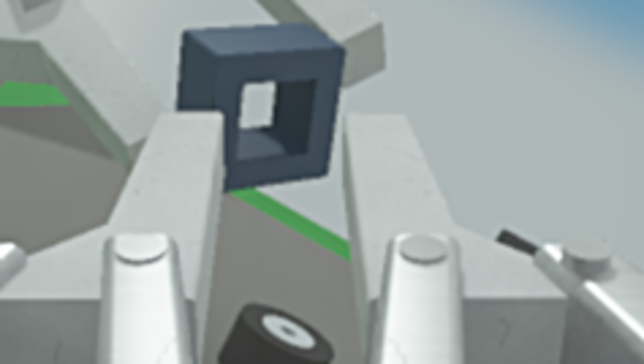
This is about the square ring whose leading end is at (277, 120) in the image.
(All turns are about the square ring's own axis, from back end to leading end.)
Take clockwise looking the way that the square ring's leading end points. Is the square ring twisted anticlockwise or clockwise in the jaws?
anticlockwise
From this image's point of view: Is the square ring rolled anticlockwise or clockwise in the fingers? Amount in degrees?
clockwise, 23 degrees
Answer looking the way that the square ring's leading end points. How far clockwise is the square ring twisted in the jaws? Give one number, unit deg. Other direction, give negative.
-23
